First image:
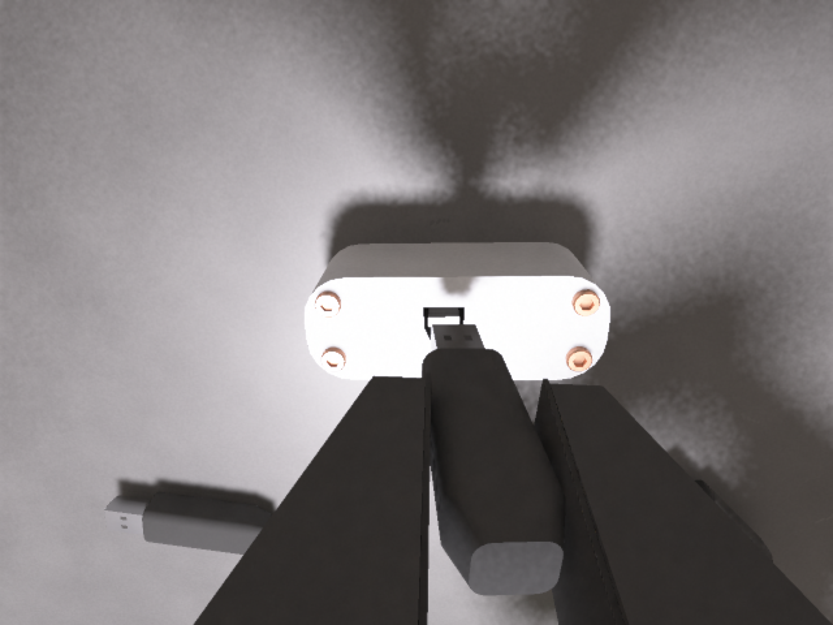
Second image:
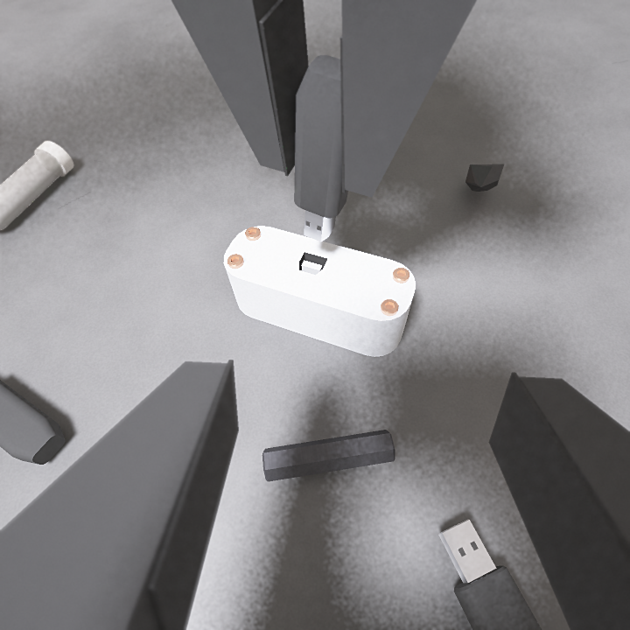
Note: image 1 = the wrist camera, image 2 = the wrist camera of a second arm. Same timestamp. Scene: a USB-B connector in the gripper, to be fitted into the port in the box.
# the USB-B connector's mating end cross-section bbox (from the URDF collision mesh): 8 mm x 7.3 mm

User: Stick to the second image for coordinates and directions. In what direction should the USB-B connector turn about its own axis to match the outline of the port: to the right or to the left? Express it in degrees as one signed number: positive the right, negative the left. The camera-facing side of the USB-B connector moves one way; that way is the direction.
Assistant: 3
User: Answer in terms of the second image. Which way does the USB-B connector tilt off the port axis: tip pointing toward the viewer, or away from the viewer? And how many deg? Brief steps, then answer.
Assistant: If it were straight, the USB-B connector would be seen about 44° from end-on
It's seen about 42° from end-on
Its rear end leans 44 - 42 = 2° toward the viewer, so its tip points away from the viewer
So: Away, 2°
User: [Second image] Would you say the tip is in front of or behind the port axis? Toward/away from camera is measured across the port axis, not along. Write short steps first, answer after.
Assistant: The second image: tip at x=317, y=230, port at x=311, y=263
The first image: tip at x=452, y=341, port at x=443, y=323
Let g be the gap along the axis, d the offset away from the second image's camera, and s the offset to the right in the second image
s ≈ 2.4 mm
In the second image it looks 9.7 mm out along the axis: 0.64 g + 0.77 d - 0.01 s = 9.7
In the first image it looks 3.3 mm out along the axis: 0.43 g - 0.83 d - 0.35 s = 3.3
Solving: g = 13.1 mm, d = 1.8 mm
So: Behind
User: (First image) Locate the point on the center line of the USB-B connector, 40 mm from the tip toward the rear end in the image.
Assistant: x=497, y=504
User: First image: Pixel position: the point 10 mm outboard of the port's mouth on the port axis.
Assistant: x=444, y=346
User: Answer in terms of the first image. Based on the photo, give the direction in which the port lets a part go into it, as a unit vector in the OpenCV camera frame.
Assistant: [0.04, -0.41, 0.91]
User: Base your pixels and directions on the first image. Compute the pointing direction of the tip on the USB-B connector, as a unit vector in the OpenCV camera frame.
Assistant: [-0.06, -0.41, 0.91]
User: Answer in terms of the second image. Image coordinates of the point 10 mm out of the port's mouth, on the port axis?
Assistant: x=310, y=242
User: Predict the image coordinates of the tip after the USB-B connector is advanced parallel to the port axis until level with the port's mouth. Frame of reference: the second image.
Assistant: x=318, y=259
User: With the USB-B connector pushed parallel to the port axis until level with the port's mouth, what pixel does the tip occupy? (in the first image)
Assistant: x=450, y=312
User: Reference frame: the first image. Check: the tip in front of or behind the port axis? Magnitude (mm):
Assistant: In front, 2.6 mm
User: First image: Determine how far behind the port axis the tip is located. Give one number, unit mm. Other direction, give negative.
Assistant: -2.6
